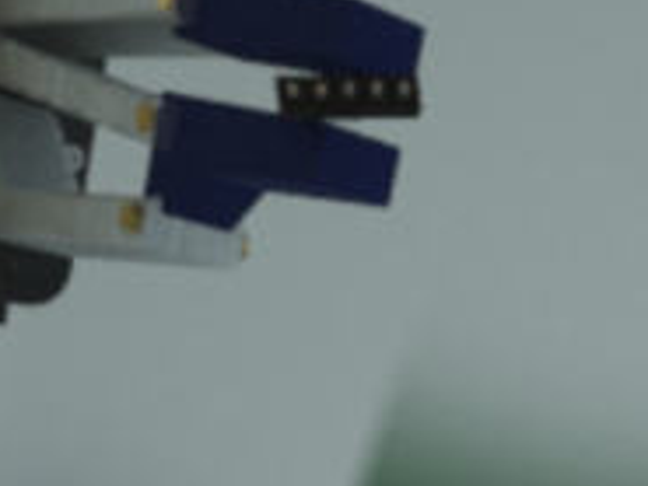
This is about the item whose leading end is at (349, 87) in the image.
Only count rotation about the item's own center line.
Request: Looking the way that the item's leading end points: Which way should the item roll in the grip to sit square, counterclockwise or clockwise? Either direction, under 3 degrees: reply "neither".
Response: Counterclockwise
